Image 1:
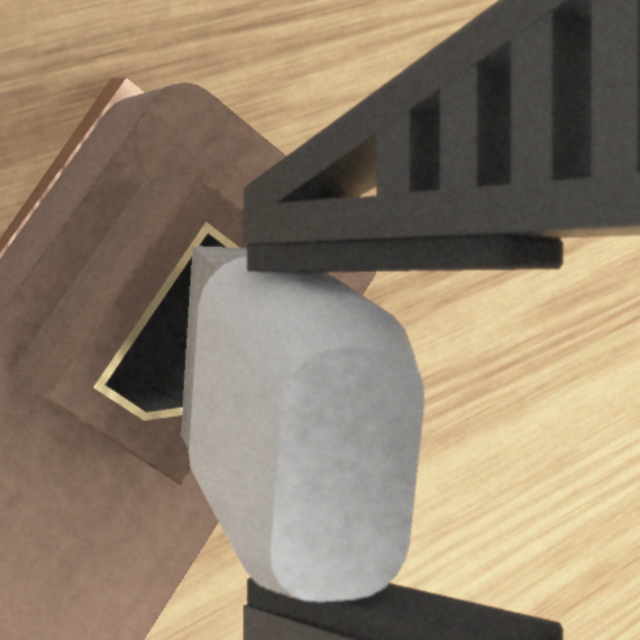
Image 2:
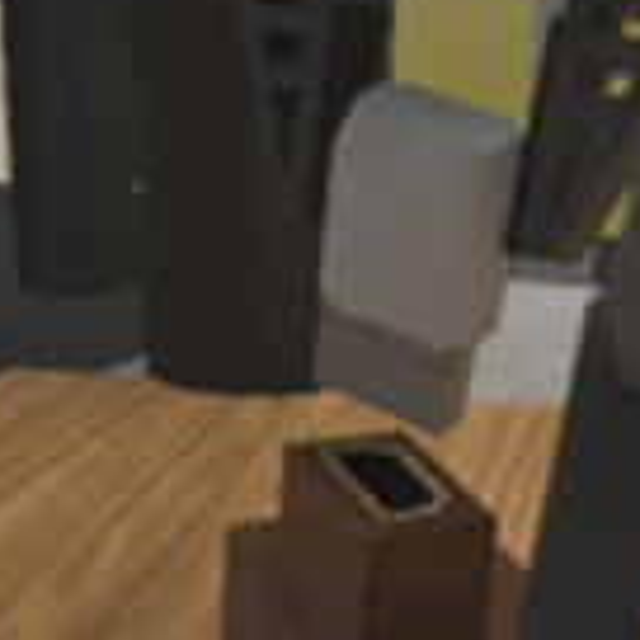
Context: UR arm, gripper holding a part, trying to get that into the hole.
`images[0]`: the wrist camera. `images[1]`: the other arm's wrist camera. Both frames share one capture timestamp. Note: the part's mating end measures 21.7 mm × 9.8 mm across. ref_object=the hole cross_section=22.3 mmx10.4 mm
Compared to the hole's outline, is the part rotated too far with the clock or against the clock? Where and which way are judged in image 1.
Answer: against
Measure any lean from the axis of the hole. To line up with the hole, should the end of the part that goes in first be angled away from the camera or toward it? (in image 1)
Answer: toward
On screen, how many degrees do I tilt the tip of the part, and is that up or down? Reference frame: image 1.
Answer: 10°, down
